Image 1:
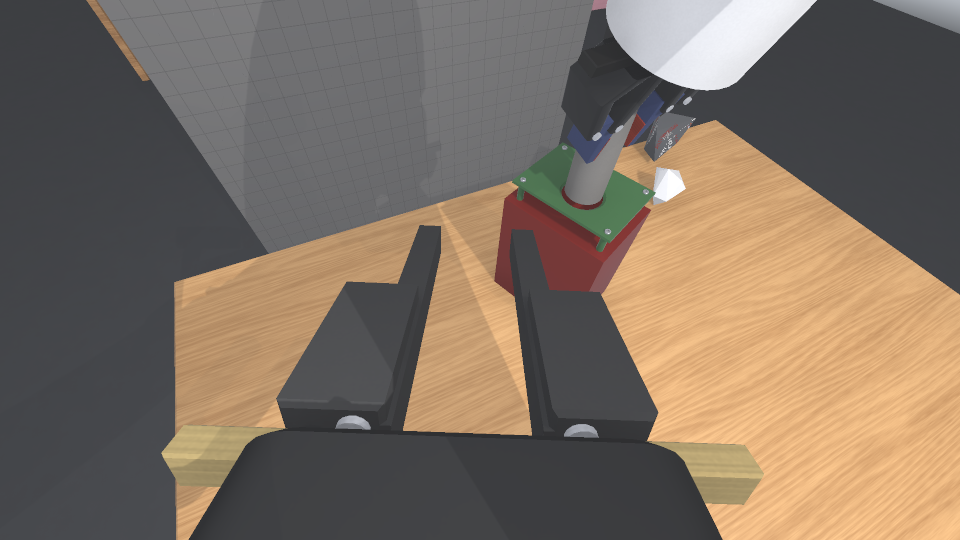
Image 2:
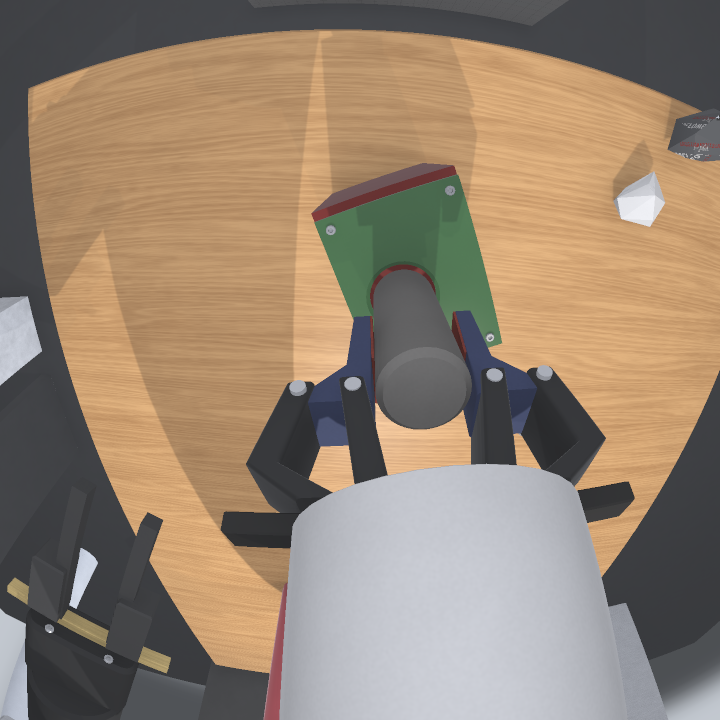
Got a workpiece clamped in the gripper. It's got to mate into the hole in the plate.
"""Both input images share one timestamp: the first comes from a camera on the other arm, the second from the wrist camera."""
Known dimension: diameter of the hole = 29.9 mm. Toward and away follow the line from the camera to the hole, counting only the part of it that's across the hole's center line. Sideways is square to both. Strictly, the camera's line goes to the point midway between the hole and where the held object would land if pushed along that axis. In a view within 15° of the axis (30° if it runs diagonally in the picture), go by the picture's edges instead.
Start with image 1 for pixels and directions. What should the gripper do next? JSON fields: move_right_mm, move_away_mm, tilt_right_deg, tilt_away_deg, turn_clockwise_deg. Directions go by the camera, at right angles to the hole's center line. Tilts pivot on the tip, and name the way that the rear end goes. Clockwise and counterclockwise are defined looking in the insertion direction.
{"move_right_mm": 0.0, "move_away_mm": 0.0, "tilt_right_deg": 0, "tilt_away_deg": 0, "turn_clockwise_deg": 0}
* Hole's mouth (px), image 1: [582, 193]
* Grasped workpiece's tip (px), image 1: [582, 193]
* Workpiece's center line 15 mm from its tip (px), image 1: [588, 177]
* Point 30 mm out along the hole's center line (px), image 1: [594, 159]
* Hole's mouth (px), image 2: [403, 297]
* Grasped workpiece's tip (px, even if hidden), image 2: [403, 297]
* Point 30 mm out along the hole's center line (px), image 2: [409, 323]
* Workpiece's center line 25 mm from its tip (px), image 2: [408, 318]
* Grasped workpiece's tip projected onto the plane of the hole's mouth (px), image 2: [403, 297]
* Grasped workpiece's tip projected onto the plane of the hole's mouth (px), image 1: [582, 193]
